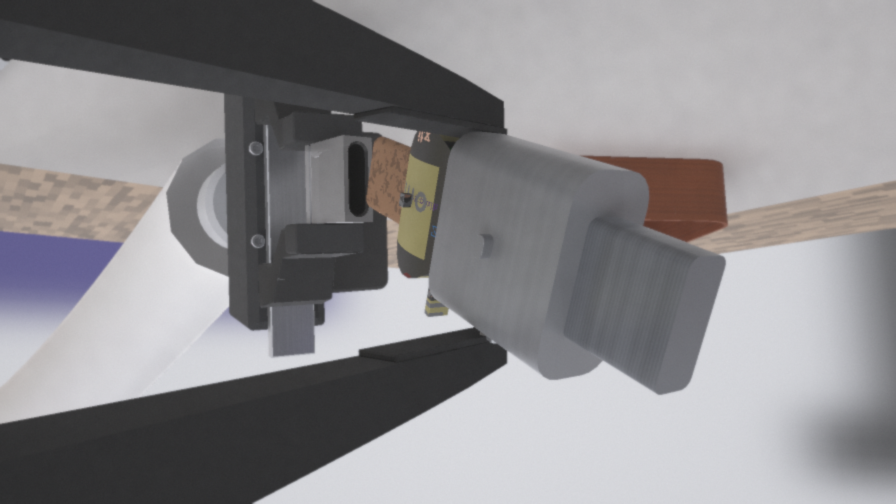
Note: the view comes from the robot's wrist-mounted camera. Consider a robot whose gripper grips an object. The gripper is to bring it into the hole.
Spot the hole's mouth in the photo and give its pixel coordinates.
(358, 179)
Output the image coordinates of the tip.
(376, 171)
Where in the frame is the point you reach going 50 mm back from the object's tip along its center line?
(494, 229)
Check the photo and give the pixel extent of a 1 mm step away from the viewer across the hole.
3.2
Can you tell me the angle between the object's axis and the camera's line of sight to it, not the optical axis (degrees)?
30 degrees
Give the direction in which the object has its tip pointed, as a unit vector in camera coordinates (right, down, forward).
[-0.54, -0.32, 0.77]
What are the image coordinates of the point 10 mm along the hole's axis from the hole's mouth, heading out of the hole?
(377, 176)
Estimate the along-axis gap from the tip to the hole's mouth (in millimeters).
14 mm
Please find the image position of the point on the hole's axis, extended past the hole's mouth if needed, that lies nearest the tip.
(385, 174)
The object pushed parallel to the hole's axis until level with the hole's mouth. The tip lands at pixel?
(349, 176)
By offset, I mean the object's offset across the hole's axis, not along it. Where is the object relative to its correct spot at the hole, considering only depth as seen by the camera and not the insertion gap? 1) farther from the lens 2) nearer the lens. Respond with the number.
2
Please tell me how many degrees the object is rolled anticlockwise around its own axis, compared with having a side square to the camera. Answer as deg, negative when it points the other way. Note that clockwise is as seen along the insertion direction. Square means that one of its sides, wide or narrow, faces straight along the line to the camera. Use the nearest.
20
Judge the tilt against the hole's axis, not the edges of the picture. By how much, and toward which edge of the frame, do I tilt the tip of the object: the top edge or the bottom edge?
17° toward the bottom edge
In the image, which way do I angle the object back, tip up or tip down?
Tip down
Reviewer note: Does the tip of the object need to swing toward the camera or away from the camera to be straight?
The tip needs to swing 6° toward the camera.
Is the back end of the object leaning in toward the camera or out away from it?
toward
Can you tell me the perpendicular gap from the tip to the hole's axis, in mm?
3 mm
